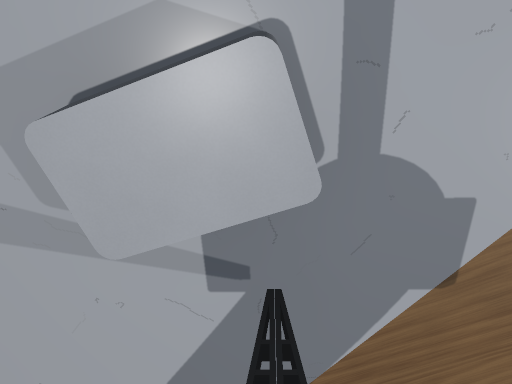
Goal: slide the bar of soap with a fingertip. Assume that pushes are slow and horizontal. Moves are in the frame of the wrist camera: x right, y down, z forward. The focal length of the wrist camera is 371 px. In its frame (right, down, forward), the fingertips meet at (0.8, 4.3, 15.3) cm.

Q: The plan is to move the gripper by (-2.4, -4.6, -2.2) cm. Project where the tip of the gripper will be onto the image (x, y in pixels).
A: (208, 182)

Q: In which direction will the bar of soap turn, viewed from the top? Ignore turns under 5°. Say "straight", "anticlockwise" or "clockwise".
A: straight
